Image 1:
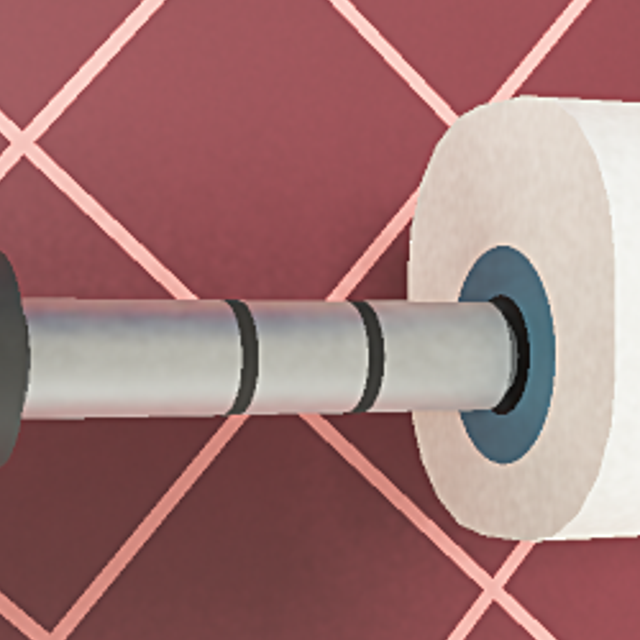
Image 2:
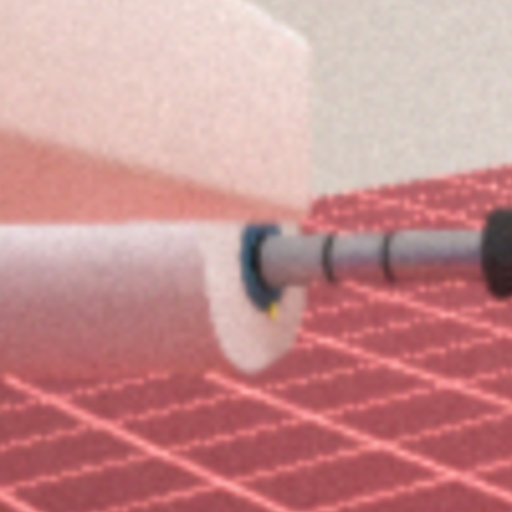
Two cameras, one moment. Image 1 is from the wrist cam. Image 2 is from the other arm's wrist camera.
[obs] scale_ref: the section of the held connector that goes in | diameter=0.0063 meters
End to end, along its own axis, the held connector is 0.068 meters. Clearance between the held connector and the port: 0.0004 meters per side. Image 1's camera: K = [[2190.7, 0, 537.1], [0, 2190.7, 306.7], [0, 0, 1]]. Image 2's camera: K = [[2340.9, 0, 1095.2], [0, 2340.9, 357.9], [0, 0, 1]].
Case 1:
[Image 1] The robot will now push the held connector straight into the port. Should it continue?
Yes. It's lined up and straight, so slide it straight in.
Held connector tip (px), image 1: (499, 355)
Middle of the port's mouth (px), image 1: (501, 354)
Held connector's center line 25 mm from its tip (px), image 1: (87, 358)
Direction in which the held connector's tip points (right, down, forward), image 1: [0.87, 0.01, 0.49]
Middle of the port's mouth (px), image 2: (263, 261)
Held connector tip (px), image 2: (265, 261)
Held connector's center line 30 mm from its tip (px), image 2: (497, 254)
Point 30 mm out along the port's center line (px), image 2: (495, 255)
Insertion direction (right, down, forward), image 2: [-0.99, 0.02, 0.11]
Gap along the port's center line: 0 mm
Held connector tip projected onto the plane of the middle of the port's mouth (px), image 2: (263, 261)
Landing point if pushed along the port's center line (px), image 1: (501, 355)
